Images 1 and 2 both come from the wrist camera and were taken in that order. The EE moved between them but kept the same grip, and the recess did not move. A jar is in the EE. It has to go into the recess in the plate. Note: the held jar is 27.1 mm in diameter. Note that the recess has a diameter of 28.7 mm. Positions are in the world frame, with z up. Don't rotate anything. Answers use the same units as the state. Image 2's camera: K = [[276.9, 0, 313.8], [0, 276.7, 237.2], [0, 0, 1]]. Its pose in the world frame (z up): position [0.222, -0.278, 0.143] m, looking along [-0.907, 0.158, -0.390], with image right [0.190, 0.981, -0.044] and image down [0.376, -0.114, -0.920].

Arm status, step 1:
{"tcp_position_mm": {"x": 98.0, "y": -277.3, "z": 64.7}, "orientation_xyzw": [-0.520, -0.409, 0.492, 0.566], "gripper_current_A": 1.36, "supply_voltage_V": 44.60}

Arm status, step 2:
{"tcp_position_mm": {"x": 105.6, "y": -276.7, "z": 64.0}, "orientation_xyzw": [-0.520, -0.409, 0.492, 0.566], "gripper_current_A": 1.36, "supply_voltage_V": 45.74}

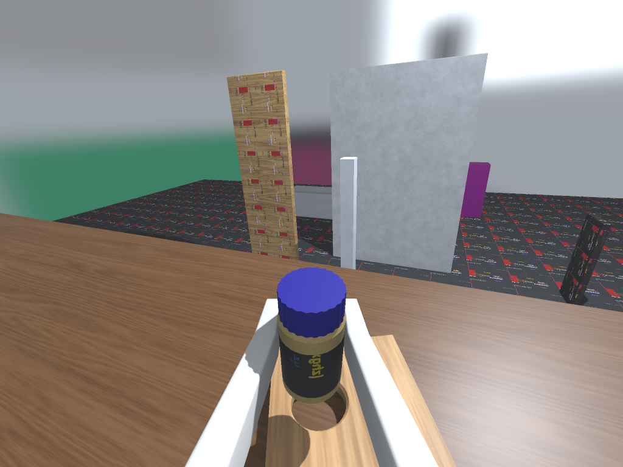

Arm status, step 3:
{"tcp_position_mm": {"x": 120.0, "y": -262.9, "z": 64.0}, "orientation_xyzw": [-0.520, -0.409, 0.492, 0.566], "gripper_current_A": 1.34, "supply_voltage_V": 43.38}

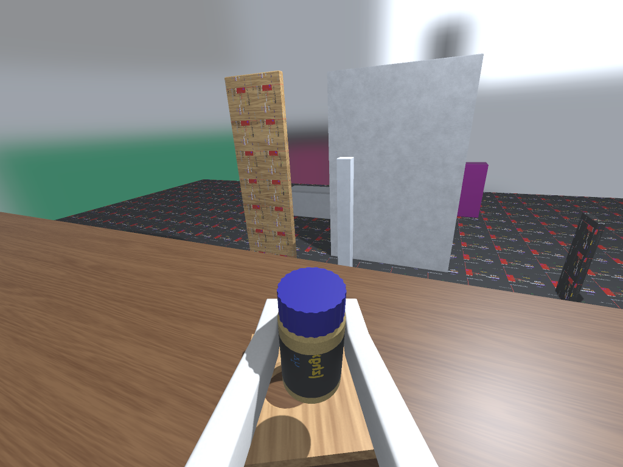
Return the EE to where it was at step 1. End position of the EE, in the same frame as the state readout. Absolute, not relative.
{"x": 98.0, "y": -277.3, "z": 64.7}
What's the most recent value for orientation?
[-0.520, -0.409, 0.492, 0.566]
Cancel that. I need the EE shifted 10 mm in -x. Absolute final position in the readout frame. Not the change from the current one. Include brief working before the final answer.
Now at {"x": 120.0, "y": -262.9, "z": 64.0}
Move by {"x": -10.0, "y": 0.0, "z": 0.0}
x: 120.0 - 10.0 = 110.0
y: -262.9 + 0.0 = -262.9
z: 64.0 + 0.0 = 64.0
So: {"x": 110.0, "y": -262.9, "z": 64.0}
